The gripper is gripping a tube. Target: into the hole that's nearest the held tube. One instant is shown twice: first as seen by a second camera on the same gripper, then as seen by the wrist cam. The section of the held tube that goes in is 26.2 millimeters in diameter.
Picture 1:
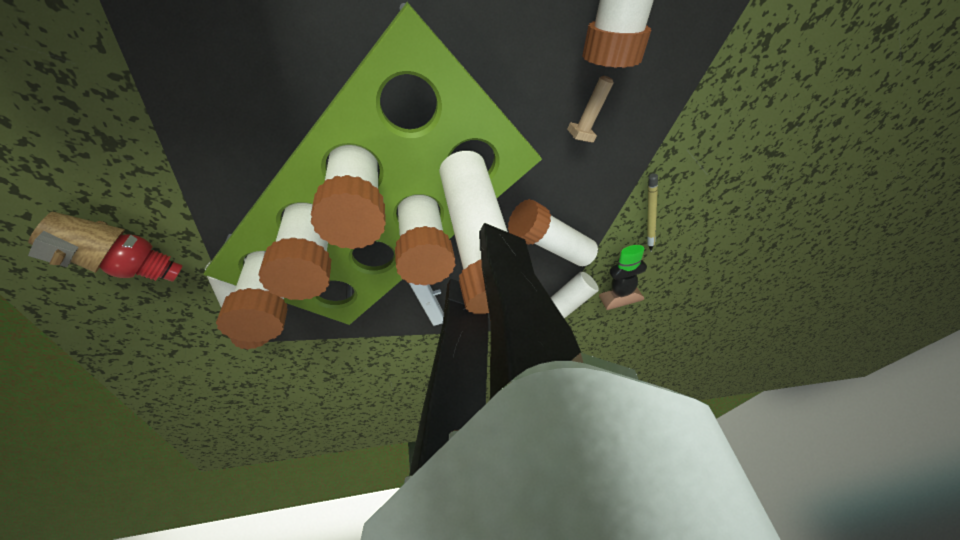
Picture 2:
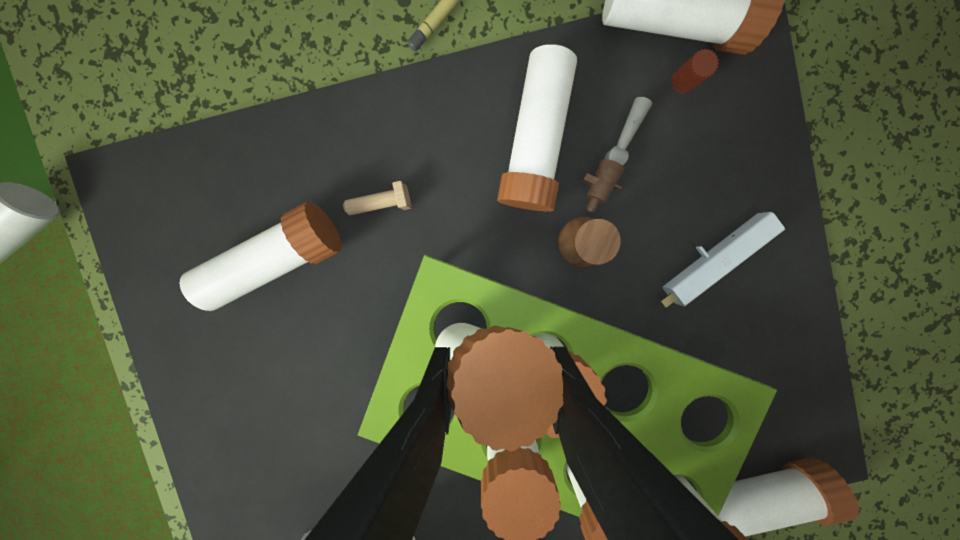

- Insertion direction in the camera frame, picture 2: [0.00, -0.08, 1.00]
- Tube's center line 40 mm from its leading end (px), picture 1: (478, 224)
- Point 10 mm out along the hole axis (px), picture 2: (458, 334)
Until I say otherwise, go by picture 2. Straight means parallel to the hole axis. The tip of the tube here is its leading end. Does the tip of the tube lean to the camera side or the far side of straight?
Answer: It leans to the far side, by 12°.
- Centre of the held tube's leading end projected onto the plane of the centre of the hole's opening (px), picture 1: (459, 161)
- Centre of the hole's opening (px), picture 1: (472, 164)
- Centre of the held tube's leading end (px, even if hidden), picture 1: (461, 167)
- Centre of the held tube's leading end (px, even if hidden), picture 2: (460, 348)
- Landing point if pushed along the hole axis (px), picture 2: (461, 344)
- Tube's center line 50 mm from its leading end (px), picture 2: (483, 367)
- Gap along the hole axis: 7.2 mm
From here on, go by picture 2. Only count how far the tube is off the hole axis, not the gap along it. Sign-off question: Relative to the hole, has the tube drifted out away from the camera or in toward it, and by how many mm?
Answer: Out away from the camera, 7.9 mm
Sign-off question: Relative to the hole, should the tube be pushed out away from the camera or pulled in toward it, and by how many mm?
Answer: In toward the camera, 7.9 mm
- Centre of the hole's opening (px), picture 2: (459, 329)
